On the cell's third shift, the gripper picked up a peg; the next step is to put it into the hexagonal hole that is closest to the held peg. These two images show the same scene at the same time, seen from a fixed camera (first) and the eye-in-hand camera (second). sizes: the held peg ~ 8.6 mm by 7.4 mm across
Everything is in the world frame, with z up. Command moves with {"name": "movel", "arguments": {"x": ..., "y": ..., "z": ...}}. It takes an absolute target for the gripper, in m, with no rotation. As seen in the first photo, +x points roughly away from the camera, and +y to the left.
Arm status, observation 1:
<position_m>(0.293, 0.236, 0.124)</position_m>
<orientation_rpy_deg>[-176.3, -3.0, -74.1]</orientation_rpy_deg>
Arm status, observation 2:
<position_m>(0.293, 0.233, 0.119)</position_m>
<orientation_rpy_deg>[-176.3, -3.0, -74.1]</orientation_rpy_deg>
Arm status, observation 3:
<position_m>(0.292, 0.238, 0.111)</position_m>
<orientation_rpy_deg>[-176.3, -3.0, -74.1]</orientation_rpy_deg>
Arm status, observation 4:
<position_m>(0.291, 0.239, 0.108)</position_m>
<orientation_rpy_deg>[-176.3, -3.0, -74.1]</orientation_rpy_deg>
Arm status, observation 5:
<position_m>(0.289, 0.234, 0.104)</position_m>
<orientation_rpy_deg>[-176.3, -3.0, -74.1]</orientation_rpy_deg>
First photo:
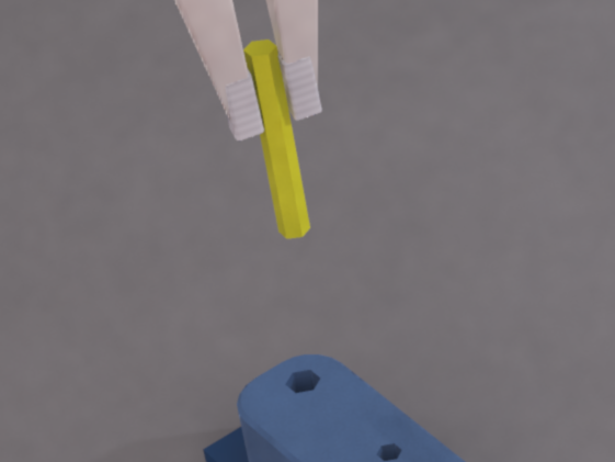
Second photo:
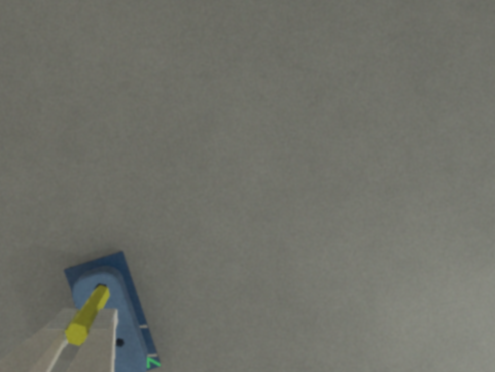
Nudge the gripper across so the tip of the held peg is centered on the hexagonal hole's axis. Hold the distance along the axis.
{"name": "movel", "arguments": {"x": 0.276, "y": 0.238, "z": 0.104}}
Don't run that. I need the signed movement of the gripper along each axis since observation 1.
(-0.004, -0.002, -0.020)
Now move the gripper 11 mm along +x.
{"name": "movel", "arguments": {"x": 0.300, "y": 0.234, "z": 0.104}}
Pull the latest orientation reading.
[-176.3, -3.0, -74.1]
